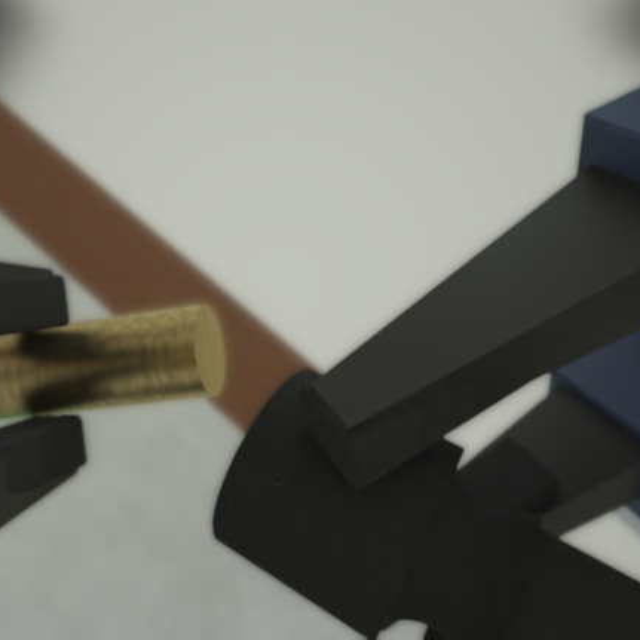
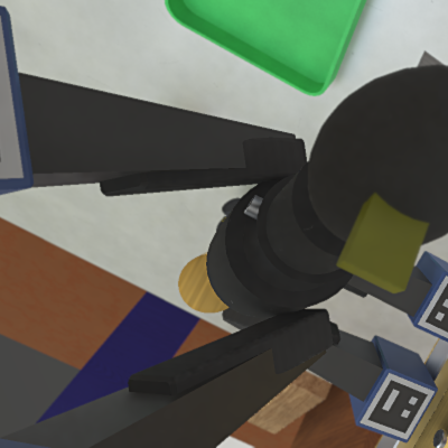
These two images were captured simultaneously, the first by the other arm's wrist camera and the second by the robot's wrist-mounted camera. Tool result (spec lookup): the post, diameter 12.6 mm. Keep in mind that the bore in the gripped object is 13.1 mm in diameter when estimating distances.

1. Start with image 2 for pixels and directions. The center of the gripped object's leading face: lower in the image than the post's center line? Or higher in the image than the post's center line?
Higher
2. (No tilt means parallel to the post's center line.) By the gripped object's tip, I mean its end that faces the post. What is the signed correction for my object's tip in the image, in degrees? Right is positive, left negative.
25°
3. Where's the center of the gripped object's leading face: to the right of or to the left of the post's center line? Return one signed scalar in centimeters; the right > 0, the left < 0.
1.35
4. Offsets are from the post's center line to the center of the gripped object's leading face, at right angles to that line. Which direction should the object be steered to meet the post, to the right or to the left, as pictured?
It should be steered to the left.
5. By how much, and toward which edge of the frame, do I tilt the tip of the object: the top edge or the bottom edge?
20° toward the top edge
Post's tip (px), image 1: (210,349)
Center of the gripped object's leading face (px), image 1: (266,452)
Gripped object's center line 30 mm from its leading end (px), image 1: (512,595)
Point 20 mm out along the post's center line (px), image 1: (359,331)
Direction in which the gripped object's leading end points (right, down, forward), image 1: [-0.85, -0.39, 0.35]
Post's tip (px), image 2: (210,283)
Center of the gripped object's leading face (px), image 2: (269,260)
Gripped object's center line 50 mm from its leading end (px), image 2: (373,184)
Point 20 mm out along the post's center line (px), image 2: (169,313)
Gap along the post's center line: 0.79 cm
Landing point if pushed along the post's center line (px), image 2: (277,252)
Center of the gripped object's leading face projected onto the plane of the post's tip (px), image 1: (203,458)
